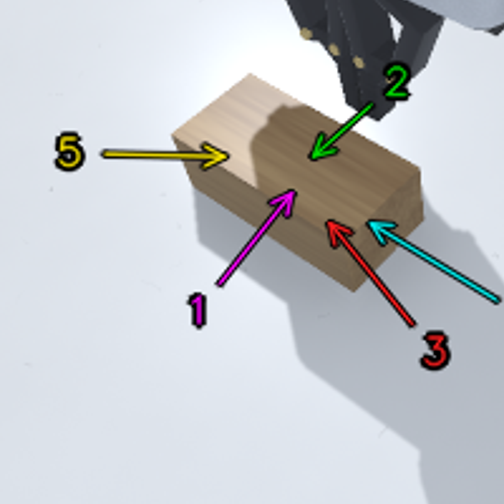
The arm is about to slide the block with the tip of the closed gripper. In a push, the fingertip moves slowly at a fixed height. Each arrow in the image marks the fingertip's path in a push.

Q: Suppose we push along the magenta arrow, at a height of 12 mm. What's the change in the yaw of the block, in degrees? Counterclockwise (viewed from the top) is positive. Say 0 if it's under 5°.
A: 0
